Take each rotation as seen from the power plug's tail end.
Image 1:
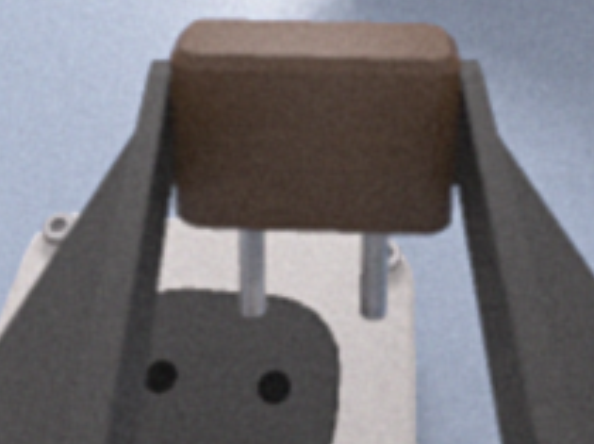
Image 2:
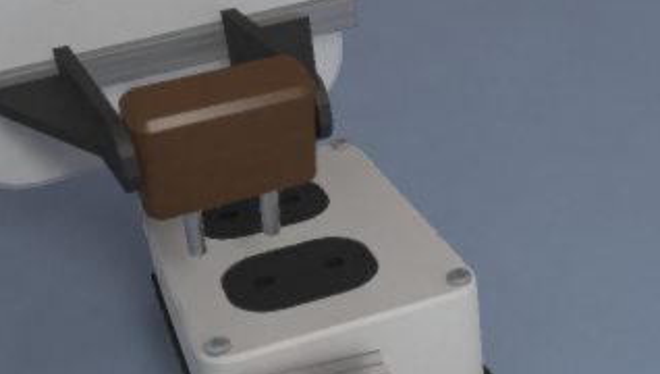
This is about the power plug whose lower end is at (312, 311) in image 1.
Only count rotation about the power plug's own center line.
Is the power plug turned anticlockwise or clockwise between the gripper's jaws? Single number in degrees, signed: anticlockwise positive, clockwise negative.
-3
